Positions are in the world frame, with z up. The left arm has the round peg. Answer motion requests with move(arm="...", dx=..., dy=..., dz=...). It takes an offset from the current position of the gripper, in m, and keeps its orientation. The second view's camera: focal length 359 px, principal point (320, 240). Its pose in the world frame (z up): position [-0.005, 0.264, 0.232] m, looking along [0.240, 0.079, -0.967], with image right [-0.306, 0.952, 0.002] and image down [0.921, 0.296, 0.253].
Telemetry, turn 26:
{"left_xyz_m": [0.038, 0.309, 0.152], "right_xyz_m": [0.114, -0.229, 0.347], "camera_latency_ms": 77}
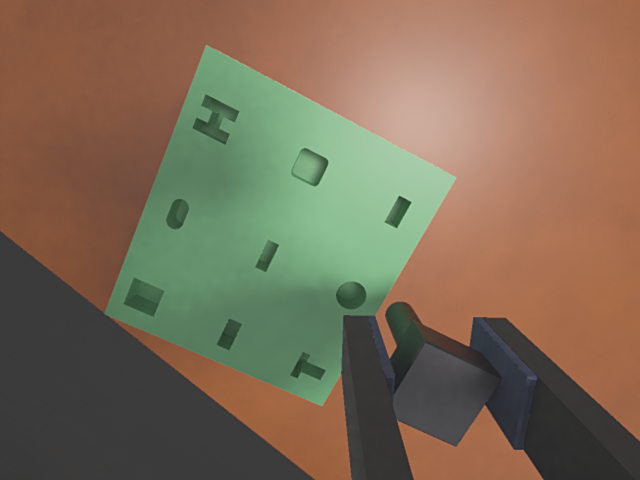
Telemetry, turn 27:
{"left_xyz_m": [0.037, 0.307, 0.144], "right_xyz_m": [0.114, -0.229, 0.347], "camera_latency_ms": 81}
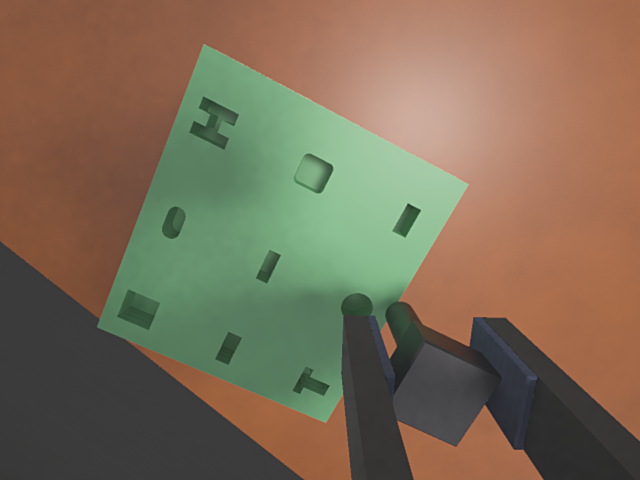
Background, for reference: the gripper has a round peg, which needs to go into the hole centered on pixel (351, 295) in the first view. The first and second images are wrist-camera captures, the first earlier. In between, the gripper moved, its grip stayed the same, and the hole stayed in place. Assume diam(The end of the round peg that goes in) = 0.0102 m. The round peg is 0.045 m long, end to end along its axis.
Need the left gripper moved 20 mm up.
move(arm="left", dx=0.000, dy=0.000, dz=0.020)
